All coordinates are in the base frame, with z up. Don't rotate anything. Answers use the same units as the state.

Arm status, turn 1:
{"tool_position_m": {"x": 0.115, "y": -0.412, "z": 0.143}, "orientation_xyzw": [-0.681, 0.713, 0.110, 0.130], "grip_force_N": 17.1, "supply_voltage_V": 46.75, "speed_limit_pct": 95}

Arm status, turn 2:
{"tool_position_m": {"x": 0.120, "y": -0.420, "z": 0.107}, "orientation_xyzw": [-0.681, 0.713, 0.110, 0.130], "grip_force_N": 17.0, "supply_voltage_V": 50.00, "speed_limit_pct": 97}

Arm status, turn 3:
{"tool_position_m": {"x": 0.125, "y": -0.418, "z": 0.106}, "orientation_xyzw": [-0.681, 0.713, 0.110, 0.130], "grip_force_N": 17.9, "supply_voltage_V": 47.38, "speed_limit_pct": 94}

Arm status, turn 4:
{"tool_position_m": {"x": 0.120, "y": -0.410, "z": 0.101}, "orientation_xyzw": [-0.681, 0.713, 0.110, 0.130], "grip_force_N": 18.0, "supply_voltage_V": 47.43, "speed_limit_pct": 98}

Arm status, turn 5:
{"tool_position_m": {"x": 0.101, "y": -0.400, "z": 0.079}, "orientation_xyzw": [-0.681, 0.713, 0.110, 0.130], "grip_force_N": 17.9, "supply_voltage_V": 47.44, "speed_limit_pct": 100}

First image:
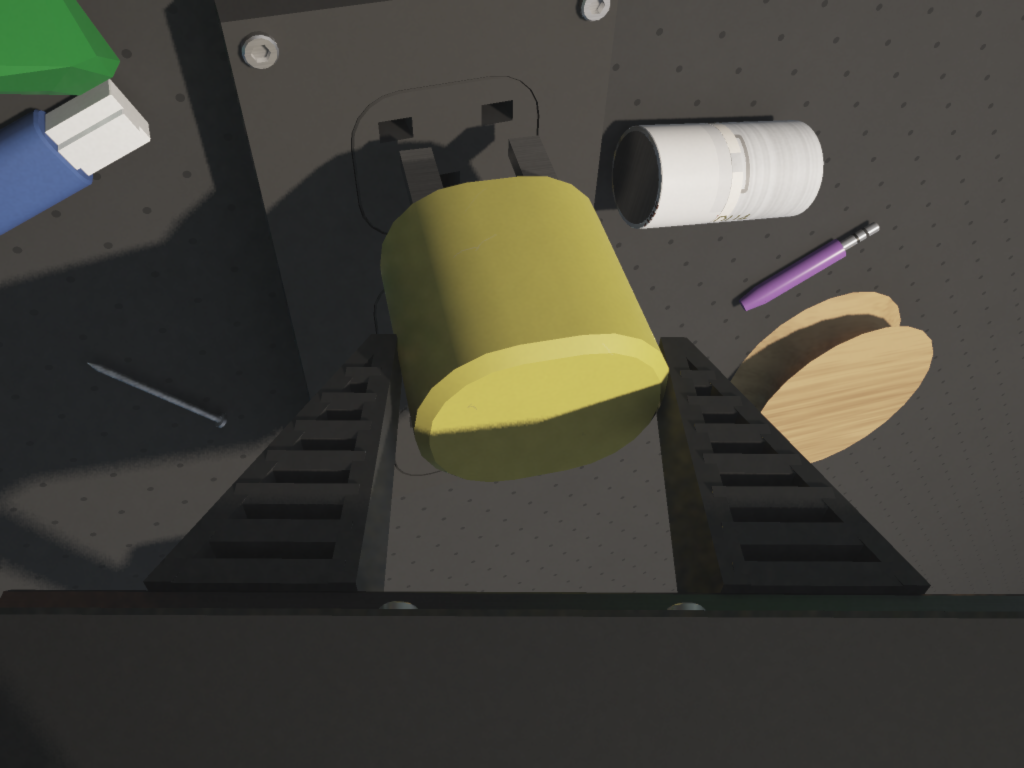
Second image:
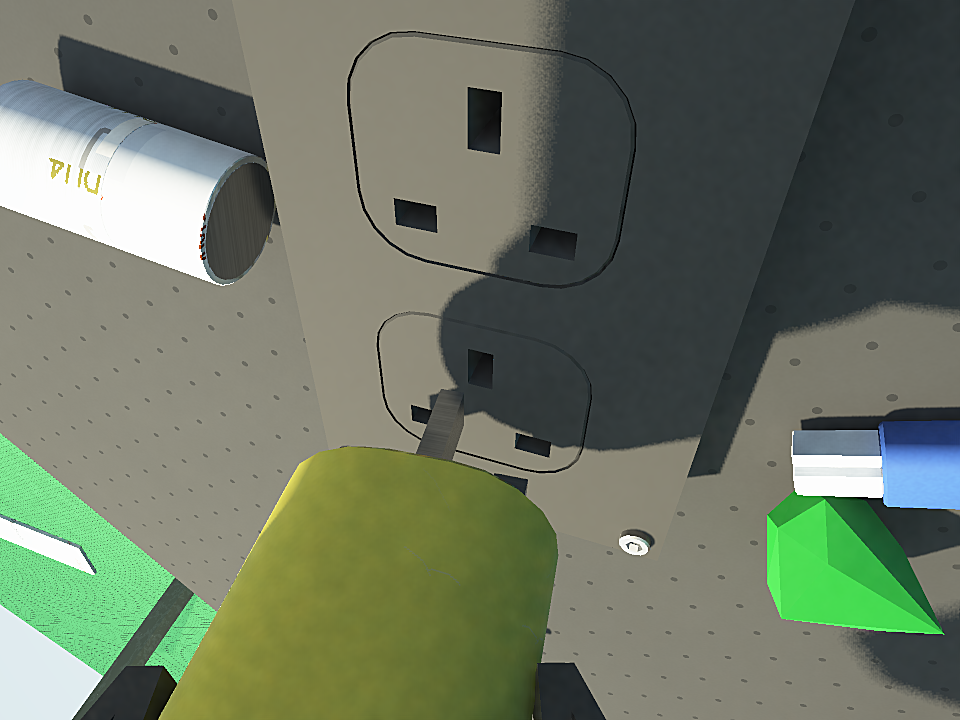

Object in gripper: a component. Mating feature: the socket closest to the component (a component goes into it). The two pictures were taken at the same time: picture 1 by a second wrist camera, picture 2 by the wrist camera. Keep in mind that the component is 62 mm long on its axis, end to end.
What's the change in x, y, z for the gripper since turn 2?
{"x": -0.019, "y": 0.020, "z": -0.028}

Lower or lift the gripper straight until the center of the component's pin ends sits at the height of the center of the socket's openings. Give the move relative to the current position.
{"x": 0.000, "y": 0.000, "z": -0.011}
